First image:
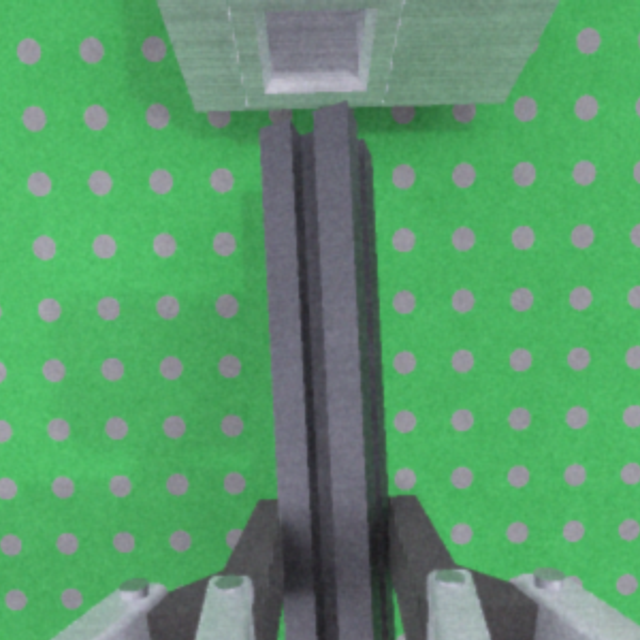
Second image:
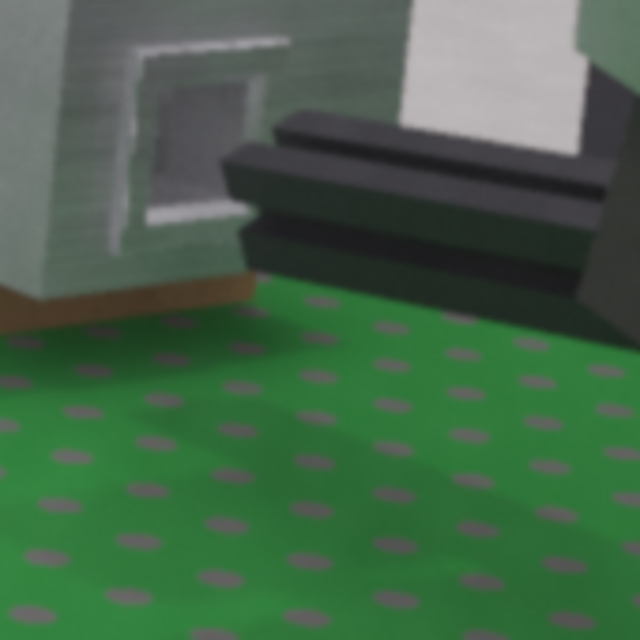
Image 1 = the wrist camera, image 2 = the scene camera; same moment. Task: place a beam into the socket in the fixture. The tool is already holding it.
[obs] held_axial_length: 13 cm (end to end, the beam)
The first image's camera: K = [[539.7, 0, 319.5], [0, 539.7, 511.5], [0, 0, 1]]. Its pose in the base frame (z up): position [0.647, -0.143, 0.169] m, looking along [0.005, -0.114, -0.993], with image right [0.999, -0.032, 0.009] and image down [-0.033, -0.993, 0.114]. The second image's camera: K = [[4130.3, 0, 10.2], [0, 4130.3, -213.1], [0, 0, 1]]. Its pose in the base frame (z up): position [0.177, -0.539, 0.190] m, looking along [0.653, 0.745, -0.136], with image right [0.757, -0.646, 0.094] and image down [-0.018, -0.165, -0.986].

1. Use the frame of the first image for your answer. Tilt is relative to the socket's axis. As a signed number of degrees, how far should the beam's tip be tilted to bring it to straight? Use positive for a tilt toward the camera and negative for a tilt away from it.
+6°

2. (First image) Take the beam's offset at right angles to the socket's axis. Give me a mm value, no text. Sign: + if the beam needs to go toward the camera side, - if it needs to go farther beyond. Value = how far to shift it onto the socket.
3.1

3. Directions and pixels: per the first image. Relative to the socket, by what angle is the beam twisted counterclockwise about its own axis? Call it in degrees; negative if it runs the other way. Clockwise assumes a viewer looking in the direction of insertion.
+21

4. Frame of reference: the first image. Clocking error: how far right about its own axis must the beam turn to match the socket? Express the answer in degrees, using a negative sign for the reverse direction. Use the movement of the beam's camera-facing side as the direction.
+21

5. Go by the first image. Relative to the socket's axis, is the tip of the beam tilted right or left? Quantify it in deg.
Left, 1°

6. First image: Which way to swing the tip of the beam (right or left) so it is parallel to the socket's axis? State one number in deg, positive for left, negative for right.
-1

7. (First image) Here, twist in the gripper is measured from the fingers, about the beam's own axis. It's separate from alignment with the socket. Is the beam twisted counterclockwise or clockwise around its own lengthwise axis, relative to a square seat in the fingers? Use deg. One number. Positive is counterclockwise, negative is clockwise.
+19
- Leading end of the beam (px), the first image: (318, 143)
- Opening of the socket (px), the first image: (315, 55)
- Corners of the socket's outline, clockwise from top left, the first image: (264, 19), (366, 16), (358, 85), (272, 87)
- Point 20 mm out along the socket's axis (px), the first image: (318, 153)
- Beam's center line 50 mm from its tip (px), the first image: (329, 364)
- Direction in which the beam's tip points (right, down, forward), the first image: [-0.05, -1.00, -0.01]
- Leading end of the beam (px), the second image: (273, 188)
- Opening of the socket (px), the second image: (207, 147)
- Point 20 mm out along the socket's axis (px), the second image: (290, 175)
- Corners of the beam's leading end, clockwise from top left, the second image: (218, 160), (300, 108), (327, 216), (246, 270)
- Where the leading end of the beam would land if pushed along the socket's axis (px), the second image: (205, 165)
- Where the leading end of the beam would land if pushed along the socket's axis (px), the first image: (315, 65)
